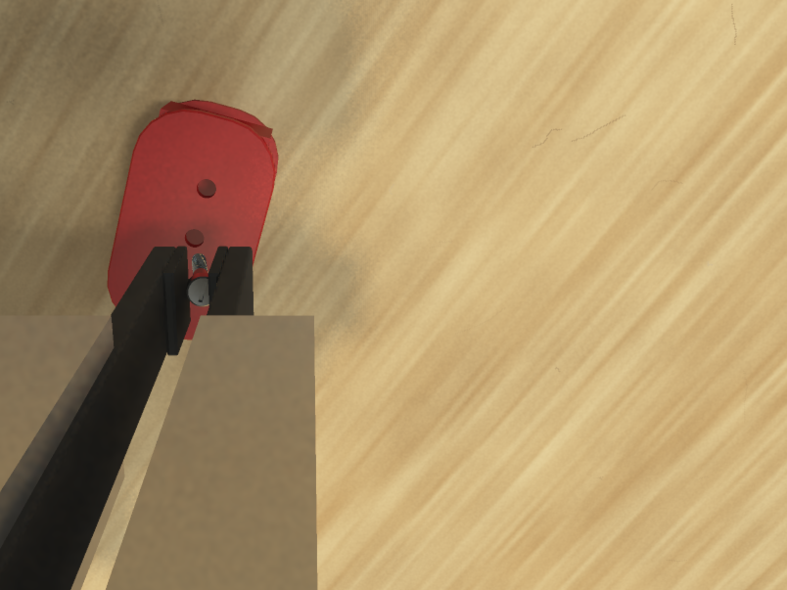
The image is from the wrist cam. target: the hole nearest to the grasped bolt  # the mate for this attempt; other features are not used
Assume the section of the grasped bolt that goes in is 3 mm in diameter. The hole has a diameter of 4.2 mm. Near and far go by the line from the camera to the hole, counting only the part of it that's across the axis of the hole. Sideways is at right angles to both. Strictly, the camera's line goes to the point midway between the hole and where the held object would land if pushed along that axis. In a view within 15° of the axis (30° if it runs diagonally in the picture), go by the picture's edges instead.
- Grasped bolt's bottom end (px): [198, 259]
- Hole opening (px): [194, 238]
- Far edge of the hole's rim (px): [190, 246]
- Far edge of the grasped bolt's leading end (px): [195, 266]
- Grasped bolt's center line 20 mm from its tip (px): [201, 285]
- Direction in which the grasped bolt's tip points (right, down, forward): [-0.17, -0.20, 0.96]
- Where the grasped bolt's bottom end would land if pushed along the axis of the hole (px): [204, 246]
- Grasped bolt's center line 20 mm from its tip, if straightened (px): [183, 295]
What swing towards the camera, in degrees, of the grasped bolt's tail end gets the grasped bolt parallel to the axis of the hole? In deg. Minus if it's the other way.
-9
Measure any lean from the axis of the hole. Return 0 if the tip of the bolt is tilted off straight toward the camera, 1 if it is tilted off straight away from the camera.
1
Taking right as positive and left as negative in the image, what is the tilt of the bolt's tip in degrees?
-7°
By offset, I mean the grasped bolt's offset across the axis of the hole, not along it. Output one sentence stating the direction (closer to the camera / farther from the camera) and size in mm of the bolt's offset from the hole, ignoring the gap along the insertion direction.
The bolt is 0.8 mm farther from the camera.
